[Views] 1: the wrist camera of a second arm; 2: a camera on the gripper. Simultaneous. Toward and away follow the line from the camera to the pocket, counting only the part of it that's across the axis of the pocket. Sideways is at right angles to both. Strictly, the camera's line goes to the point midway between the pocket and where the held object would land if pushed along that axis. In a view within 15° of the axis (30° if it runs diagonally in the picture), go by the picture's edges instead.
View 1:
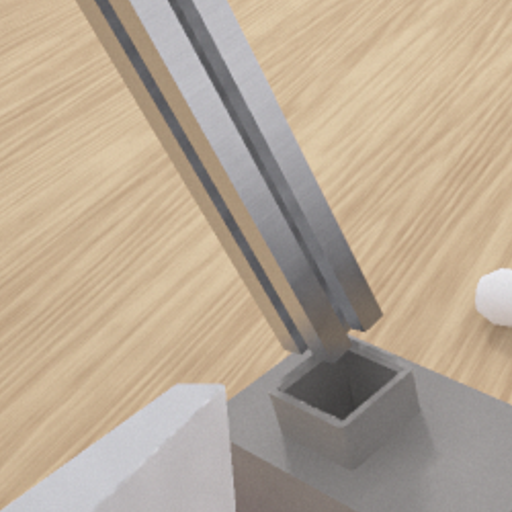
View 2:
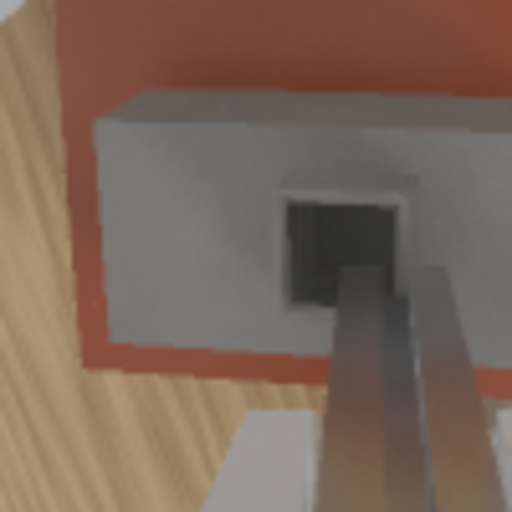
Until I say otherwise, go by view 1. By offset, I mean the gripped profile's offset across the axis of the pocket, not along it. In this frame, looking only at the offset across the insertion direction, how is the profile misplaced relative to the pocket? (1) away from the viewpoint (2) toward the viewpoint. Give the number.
1

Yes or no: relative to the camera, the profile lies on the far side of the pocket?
Yes

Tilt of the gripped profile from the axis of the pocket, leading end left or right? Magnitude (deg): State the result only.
right, 12.3 deg

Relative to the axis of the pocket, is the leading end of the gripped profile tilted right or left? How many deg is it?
right, 12.3 deg
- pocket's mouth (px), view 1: (340,378)
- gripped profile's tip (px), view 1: (333,332)
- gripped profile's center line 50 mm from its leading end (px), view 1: (210,108)
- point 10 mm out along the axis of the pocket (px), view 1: (330,337)
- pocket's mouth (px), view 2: (339,258)
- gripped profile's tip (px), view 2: (393,316)
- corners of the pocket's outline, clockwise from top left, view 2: (285,203), (393,208), (393,312), (288,306)
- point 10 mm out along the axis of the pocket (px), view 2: (325,280)
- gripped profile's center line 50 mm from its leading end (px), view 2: (399,419)
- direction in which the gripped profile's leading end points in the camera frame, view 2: [0.00, -0.26, 0.97]
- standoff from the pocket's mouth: 2.9 mm
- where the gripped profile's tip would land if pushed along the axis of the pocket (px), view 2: (396,309)
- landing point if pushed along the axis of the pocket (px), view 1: (336,344)
